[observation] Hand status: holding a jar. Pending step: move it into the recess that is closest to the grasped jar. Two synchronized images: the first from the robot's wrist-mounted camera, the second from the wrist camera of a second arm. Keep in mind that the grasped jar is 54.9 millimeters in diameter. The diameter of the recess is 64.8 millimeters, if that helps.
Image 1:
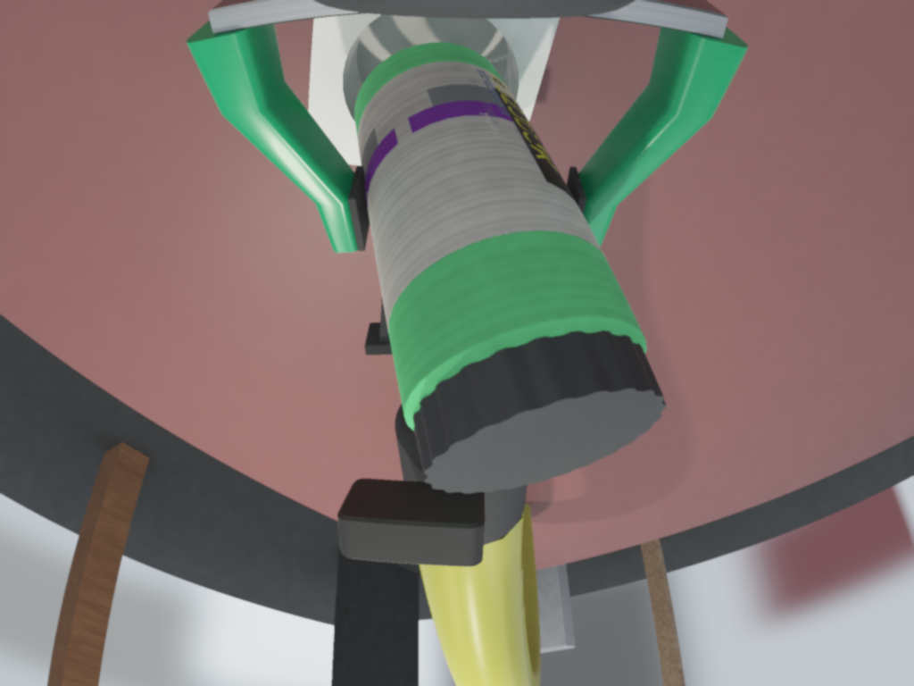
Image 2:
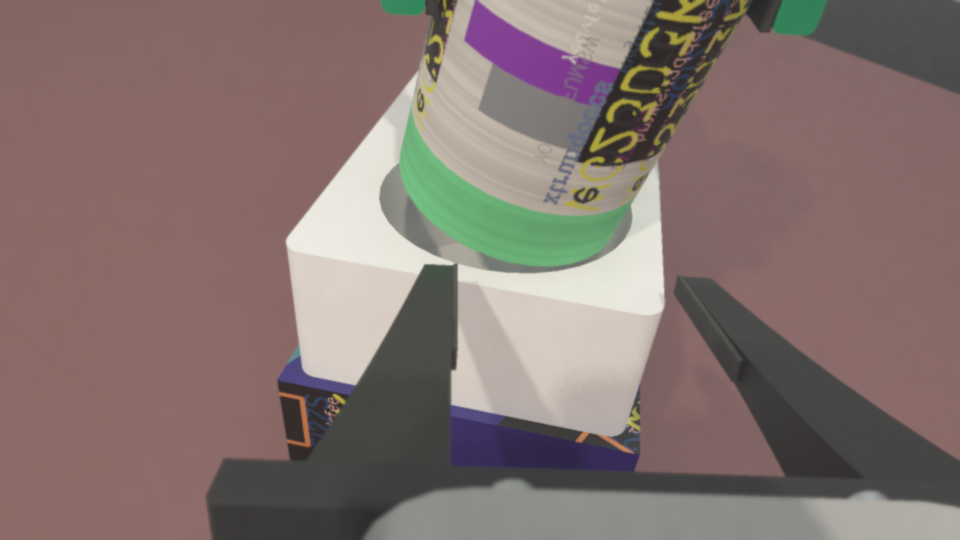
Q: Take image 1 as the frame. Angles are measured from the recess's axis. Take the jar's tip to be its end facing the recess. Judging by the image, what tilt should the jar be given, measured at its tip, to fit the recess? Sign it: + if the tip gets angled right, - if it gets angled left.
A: 12°

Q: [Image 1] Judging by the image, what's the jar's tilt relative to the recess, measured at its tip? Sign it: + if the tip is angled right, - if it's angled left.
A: -12°

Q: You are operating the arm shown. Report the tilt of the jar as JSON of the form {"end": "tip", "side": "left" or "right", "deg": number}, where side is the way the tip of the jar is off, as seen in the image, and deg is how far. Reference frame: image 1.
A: {"end": "tip", "side": "left", "deg": 12}

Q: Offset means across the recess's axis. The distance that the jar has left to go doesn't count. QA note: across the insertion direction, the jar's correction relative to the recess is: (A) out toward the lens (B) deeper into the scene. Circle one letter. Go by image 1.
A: A

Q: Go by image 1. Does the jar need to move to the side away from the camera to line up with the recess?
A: No

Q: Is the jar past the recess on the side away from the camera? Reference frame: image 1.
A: Yes

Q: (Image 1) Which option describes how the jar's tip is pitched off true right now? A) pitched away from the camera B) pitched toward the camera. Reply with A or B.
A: B

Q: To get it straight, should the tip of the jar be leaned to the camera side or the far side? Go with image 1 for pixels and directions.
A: Lean it 9° to the far side.
